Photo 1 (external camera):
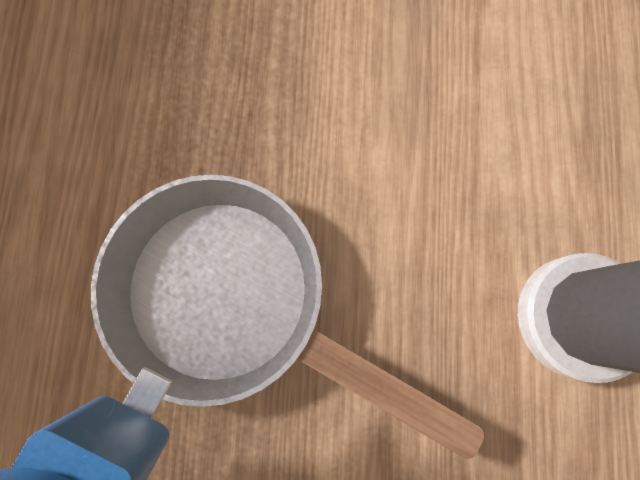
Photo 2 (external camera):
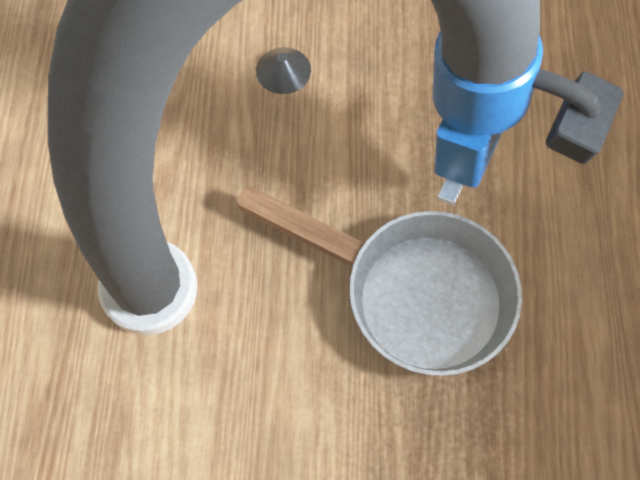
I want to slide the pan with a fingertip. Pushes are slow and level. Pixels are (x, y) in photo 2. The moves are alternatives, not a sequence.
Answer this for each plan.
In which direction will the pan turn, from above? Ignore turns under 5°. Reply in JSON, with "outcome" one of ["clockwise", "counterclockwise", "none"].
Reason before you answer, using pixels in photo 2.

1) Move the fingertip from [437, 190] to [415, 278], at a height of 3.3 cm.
Center of mass: [422, 293]
Looking along the push, its line passes 1.0 cm right of the center of mass.
Pushing on the right turns it counterclockwise.
Answer: {"outcome": "counterclockwise"}

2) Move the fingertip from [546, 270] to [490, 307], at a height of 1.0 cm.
Center of mass: [422, 293]
Looking along the push, its line passes 4.4 cm left of the center of mass.
Pushing on the left turns it clockwise.
Answer: {"outcome": "clockwise"}

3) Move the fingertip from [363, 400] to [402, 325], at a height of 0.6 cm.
Center of mass: [422, 293]
Looking along the push, its line passes 0.3 cm left of the center of mass.
That leaves almost no lever to turn it.
Answer: {"outcome": "none"}

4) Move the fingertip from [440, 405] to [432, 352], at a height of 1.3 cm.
Center of mass: [422, 293]
Looking along the push, its line passes 0.1 cm right of the center of mass.
That leaves almost no lever to turn it.
Answer: {"outcome": "none"}
